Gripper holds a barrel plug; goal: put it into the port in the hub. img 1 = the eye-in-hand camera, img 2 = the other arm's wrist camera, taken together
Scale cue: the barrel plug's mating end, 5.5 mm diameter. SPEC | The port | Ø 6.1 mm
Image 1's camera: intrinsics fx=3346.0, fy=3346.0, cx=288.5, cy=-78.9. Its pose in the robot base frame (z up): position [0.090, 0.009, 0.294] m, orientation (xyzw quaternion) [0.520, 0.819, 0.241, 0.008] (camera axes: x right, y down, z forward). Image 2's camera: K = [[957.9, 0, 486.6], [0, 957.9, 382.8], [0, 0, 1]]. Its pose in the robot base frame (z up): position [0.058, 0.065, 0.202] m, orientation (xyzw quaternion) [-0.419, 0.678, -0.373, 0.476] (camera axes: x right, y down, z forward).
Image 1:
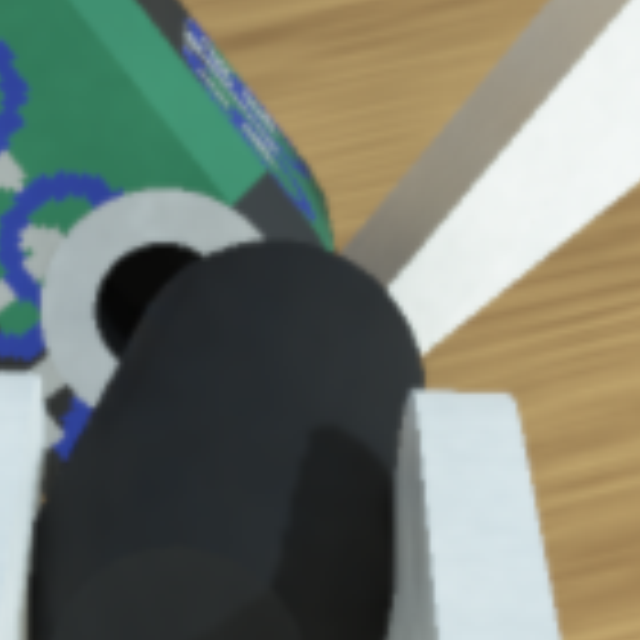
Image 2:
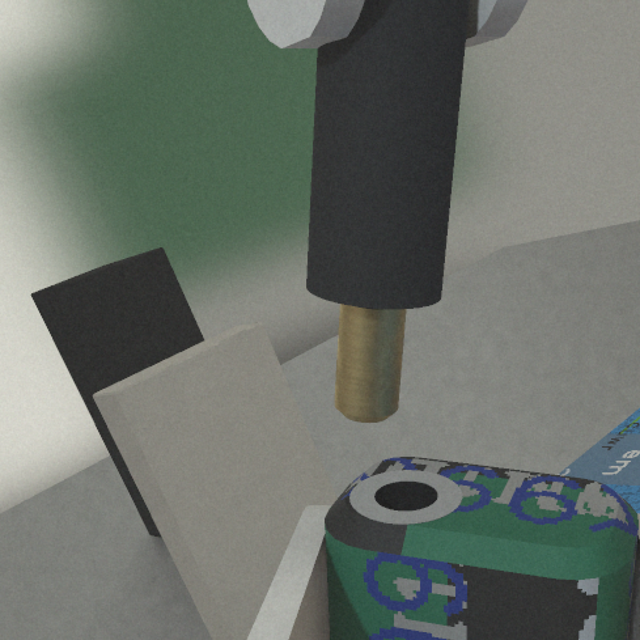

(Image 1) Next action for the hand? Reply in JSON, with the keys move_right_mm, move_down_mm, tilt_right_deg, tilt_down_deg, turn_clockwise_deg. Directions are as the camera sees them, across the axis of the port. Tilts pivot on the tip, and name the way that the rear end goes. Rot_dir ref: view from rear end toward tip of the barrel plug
{"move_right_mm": -5.7, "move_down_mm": 2.3, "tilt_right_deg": 5, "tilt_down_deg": 1, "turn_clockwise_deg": 0}
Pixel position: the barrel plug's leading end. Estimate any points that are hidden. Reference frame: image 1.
(298, 318)
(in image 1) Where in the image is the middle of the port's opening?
(163, 309)
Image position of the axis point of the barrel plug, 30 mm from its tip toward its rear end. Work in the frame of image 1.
(224, 536)
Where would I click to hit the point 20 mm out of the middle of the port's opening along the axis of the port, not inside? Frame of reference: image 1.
(152, 439)
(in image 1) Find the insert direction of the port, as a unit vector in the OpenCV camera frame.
[-0.02, -0.13, 0.99]
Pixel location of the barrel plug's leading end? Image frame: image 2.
(365, 414)
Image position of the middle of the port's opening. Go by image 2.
(406, 496)
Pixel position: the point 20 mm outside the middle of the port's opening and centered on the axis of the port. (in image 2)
(404, 294)
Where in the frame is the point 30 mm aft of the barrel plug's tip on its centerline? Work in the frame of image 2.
(391, 48)
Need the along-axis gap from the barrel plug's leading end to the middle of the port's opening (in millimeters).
10.8 mm
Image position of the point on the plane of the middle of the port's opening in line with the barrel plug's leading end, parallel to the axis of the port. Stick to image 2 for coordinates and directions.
(368, 523)
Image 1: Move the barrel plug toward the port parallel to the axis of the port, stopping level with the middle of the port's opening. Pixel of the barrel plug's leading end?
(294, 257)
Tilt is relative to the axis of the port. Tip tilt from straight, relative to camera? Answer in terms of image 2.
2.0° toward the camera.
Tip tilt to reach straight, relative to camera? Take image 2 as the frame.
2.0° away from the camera.
